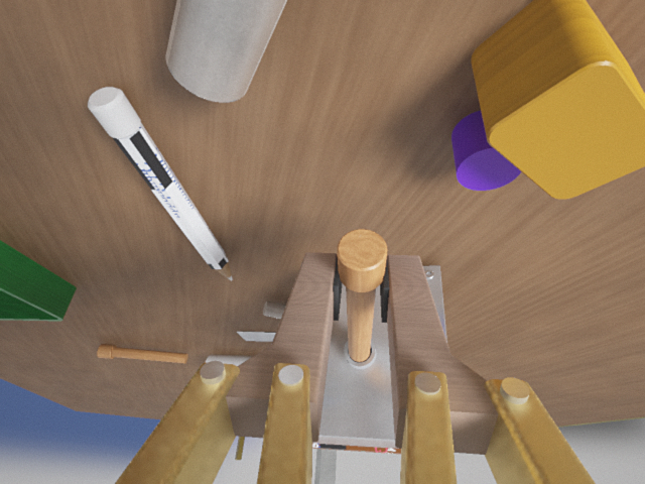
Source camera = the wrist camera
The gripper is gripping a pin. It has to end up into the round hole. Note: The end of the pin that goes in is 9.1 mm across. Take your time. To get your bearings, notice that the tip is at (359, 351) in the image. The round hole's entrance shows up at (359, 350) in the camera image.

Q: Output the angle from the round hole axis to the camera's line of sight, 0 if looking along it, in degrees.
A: 17 deg
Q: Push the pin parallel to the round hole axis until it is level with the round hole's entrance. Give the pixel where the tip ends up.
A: (359, 352)
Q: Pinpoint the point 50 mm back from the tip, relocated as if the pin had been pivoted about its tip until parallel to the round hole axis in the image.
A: (341, 306)
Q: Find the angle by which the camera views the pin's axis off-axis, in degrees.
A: 18 deg
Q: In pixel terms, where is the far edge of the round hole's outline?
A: (355, 339)
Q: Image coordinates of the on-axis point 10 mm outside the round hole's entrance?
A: (356, 343)
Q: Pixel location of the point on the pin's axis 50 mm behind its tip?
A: (360, 300)
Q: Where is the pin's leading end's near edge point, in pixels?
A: (362, 361)
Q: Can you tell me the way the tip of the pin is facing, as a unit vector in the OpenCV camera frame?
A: [0.06, 0.55, 0.83]
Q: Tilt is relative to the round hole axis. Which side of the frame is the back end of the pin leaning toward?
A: Right
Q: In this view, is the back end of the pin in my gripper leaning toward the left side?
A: No
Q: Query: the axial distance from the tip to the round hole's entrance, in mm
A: 1.9 mm
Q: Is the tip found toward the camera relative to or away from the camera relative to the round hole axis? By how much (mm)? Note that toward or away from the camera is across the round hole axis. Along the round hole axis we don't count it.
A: toward, 0.9 mm
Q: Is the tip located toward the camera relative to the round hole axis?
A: yes
